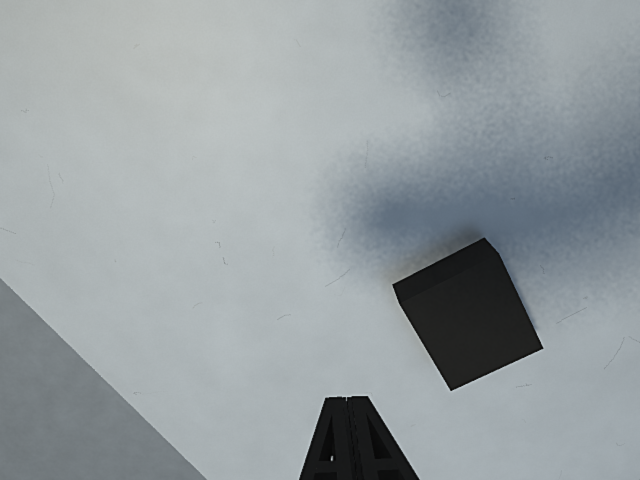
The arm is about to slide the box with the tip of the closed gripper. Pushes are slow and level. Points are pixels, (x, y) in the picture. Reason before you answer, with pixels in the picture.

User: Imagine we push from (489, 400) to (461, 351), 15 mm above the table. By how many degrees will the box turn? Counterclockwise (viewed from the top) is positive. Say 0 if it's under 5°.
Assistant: Center of mass: (467, 316)
Looking along the push, its line passes 16 mm left of the center of mass.
Pushing on the left turns it clockwise.
Answer: -15
